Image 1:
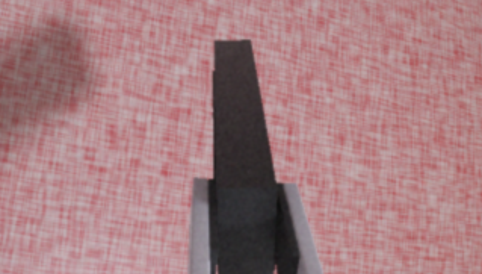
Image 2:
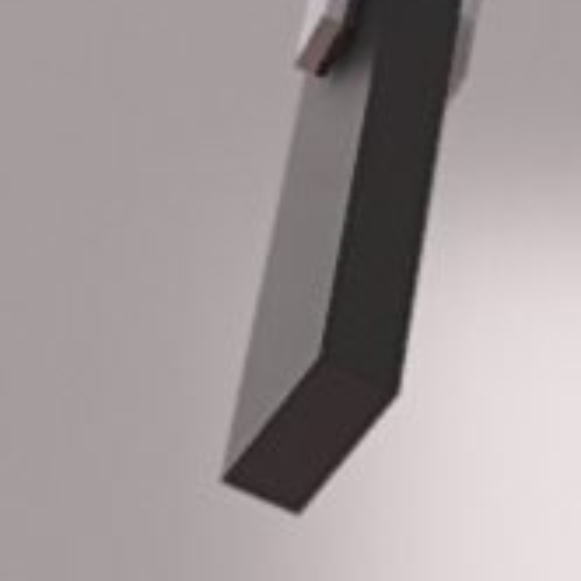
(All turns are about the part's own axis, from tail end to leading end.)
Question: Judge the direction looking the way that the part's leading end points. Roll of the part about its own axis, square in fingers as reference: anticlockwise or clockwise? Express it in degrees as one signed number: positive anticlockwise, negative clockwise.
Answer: 6

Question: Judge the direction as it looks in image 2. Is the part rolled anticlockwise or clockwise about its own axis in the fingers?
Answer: clockwise

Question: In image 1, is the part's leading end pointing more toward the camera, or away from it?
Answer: away
